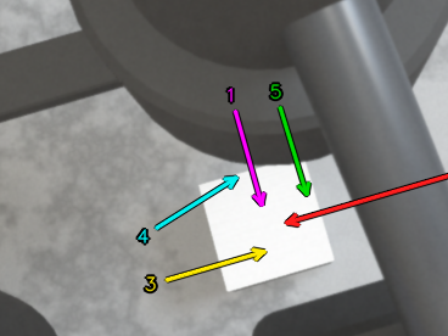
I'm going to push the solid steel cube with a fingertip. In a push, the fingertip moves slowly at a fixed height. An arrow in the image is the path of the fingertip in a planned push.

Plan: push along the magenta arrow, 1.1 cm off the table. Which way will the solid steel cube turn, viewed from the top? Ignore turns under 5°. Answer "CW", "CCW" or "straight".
straight
